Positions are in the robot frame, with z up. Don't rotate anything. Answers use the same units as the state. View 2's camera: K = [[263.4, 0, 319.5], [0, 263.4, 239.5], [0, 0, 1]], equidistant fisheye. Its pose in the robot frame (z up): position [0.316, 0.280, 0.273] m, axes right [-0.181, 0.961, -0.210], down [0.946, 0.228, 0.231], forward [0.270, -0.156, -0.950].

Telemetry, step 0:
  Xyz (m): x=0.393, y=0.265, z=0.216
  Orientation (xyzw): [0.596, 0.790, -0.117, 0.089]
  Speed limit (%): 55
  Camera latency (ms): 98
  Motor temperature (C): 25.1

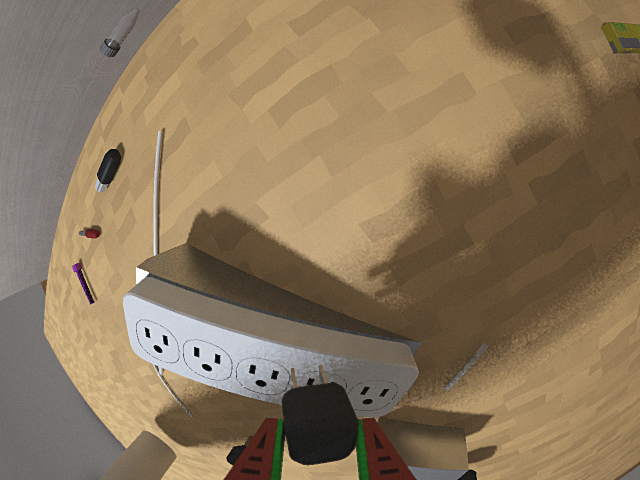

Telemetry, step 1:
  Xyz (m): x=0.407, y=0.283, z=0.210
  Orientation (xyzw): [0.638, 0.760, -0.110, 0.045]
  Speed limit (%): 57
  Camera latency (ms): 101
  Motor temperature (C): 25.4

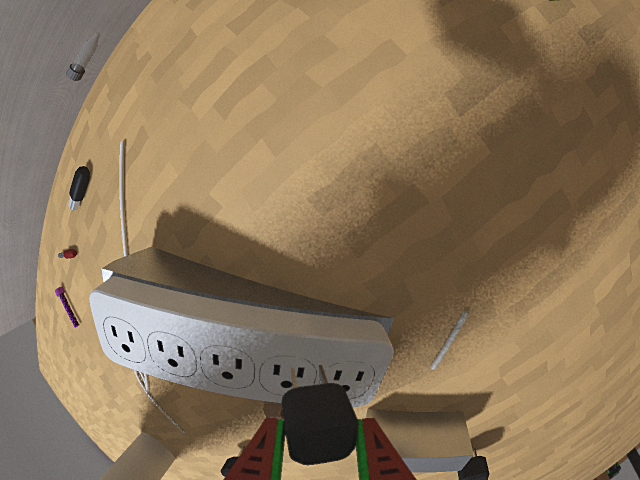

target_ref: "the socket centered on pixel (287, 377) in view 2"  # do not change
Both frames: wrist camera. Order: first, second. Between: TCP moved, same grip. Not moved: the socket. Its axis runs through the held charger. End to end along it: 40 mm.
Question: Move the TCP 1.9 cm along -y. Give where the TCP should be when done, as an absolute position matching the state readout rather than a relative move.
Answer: x=0.407, y=0.264, z=0.210

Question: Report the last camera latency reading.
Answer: 101 ms

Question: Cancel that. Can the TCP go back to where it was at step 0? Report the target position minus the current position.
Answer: x=-0.014, y=-0.018, z=0.006

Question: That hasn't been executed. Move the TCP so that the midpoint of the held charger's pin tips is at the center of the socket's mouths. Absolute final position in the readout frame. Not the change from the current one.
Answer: x=0.423, y=0.271, z=0.198
